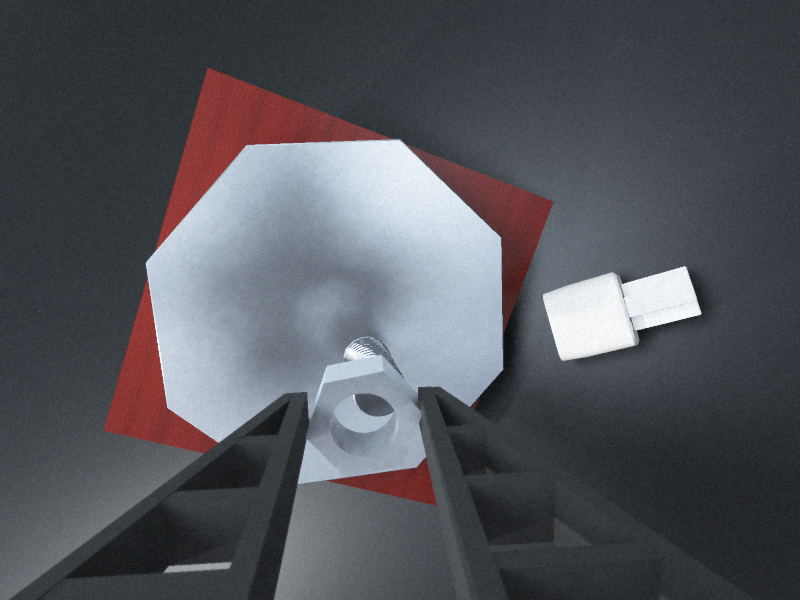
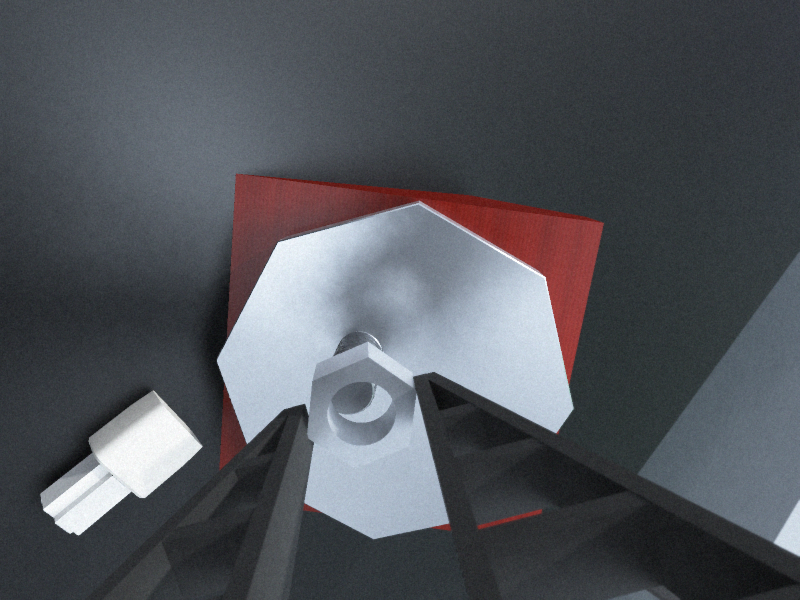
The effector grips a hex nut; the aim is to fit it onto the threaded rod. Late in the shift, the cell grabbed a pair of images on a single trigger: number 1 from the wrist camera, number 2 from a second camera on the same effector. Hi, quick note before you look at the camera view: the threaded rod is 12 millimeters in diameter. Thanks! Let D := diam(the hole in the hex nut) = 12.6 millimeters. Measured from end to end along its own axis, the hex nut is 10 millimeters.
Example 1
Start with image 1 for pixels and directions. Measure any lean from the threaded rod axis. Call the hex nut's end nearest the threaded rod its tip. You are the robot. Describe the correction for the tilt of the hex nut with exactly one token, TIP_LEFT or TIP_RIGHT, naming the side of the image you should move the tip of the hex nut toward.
TIP_LEFT
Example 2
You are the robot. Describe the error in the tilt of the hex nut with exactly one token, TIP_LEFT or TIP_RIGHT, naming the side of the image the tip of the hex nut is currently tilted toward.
TIP_RIGHT
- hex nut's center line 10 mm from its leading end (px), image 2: (361, 413)
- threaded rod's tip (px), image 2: (347, 390)
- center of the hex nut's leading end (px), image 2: (361, 393)
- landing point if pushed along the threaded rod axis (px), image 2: (364, 384)
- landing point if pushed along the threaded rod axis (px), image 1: (361, 395)
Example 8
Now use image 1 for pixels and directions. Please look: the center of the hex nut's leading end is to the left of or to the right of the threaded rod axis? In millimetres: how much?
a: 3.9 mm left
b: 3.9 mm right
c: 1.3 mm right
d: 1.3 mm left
a
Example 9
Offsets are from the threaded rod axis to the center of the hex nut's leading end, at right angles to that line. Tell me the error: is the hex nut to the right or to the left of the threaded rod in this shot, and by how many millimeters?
To the left, 3.9 millimeters
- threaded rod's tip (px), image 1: (379, 391)
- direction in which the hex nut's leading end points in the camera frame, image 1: [-0.07, -0.21, 0.98]
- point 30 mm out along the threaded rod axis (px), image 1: (406, 457)
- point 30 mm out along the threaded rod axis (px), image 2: (321, 464)
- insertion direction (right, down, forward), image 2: [0.04, -0.24, 0.97]
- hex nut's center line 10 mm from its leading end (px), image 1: (364, 424)
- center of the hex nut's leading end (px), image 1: (364, 404)
